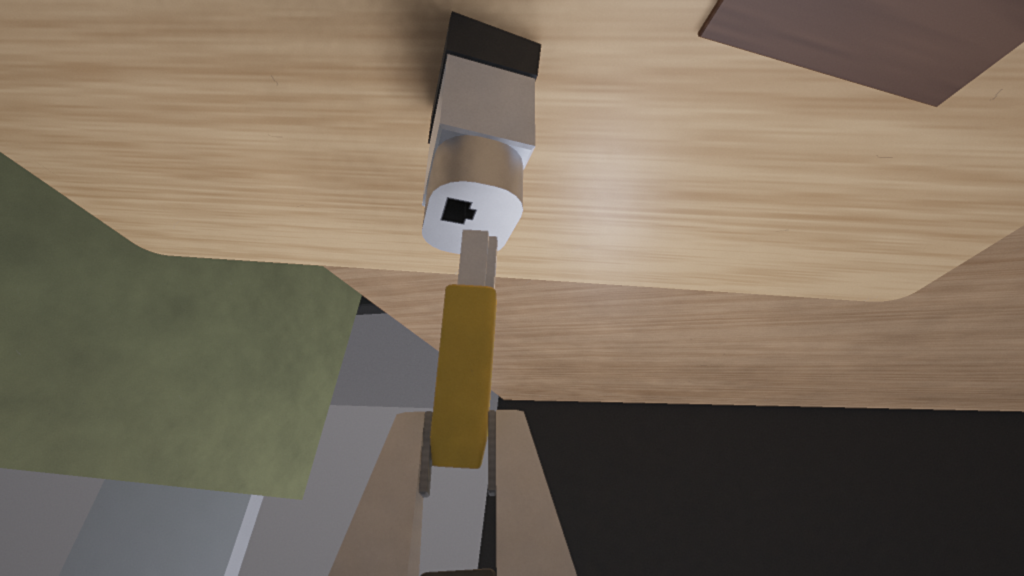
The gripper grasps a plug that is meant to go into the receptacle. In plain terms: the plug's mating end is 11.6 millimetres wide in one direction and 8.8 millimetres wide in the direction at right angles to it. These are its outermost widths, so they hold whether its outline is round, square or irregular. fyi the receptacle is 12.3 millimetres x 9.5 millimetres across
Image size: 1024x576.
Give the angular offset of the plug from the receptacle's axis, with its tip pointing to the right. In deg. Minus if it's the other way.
0.9
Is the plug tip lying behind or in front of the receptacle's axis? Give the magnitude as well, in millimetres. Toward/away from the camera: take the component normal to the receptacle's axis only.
in front, 17 mm
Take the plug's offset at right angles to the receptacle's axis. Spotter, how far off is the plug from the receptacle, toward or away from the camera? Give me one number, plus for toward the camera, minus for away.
+17 mm
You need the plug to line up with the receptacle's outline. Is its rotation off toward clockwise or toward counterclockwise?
It's off toward counterclockwise.
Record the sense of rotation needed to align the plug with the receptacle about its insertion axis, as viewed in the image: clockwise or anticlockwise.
clockwise
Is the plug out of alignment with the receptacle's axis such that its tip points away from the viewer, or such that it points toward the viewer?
toward
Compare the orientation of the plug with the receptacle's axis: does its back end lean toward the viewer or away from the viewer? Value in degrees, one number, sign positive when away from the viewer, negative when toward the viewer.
9.6
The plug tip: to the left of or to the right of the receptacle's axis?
right
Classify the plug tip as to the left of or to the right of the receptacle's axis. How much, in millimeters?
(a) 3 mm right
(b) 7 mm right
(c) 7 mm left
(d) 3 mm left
b
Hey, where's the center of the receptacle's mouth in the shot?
(456, 211)
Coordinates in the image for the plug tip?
(477, 238)
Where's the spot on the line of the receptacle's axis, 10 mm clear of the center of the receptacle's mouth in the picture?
(453, 238)
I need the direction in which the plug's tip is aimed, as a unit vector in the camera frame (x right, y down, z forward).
[0.06, -0.96, 0.27]
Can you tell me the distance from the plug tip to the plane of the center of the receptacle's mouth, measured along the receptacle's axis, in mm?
20 mm
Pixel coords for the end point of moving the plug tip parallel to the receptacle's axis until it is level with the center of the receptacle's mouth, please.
(480, 178)
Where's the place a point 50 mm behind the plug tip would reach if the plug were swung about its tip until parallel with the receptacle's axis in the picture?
(465, 435)
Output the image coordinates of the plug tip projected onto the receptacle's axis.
(451, 266)
